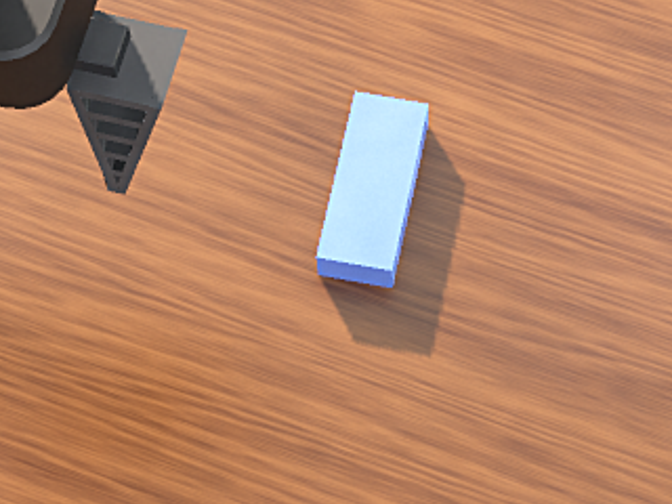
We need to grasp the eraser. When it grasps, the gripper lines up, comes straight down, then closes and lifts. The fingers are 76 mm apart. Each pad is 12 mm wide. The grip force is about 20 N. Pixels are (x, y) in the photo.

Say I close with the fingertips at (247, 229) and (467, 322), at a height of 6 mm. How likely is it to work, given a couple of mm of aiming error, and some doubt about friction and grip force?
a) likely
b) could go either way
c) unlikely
b
